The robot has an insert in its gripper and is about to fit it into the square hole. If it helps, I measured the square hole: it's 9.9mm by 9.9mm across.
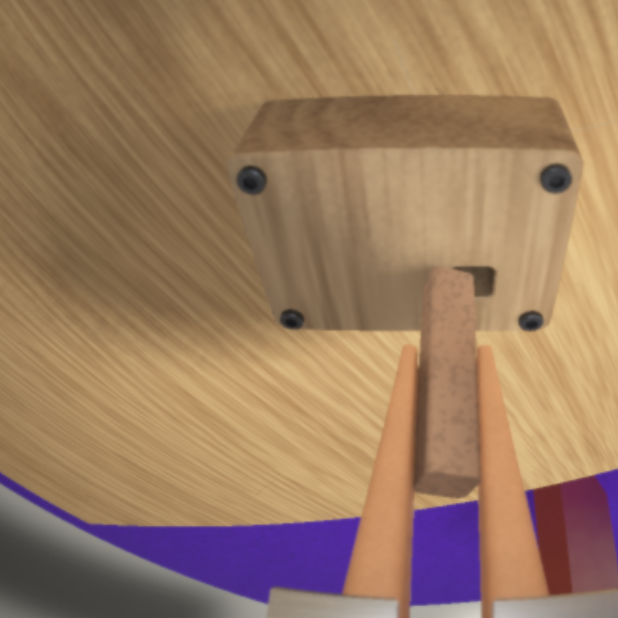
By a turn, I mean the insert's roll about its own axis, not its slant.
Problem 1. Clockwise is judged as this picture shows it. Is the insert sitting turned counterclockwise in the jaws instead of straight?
No
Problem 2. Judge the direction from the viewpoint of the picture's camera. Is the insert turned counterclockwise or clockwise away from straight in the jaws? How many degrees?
18° clockwise
